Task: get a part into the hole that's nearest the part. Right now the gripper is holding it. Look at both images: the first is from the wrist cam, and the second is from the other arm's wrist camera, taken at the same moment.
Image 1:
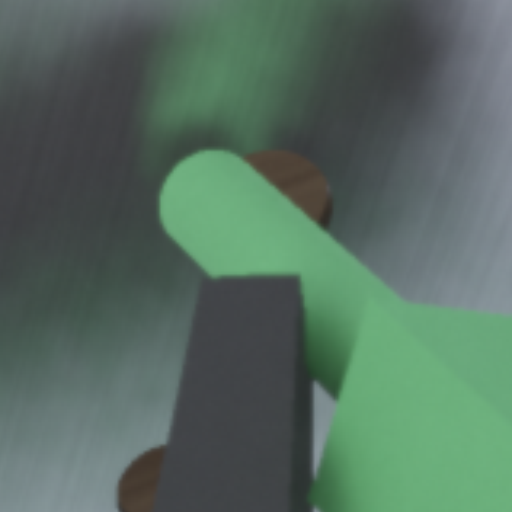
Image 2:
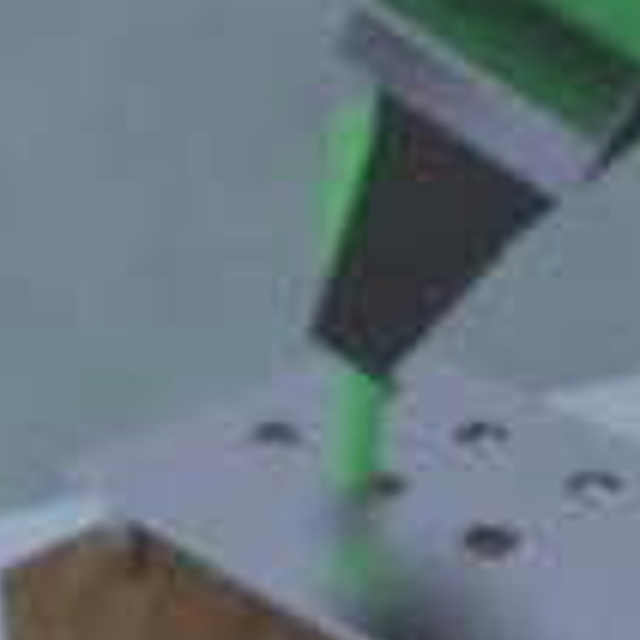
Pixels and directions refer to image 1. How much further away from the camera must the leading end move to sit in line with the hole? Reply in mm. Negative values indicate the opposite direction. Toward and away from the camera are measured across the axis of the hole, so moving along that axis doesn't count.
+2.7
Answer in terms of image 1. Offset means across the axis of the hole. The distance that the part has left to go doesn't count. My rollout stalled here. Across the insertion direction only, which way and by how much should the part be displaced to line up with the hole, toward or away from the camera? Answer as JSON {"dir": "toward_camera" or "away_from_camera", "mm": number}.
{"dir": "away_from_camera", "mm": 2.7}
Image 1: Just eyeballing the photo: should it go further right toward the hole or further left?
It should go further right.
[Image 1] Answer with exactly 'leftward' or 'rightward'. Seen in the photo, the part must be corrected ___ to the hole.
rightward
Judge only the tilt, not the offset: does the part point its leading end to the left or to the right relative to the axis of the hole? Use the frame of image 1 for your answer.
Left
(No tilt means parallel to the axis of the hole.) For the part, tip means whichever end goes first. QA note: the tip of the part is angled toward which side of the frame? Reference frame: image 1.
Left
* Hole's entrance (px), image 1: (270, 209)
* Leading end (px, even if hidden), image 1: (204, 196)
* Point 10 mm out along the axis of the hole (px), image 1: (300, 295)
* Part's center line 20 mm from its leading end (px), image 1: (384, 364)
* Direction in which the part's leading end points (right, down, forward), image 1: [-0.47, -0.46, 0.76]
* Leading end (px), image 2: (351, 480)
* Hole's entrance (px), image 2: (379, 485)
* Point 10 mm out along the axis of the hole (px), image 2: (379, 407)
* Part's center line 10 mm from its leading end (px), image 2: (361, 395)
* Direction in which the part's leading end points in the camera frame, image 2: [-0.10, 0.95, 0.28]
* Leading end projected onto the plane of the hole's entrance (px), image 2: (351, 495)
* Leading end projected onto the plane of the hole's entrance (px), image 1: (200, 180)
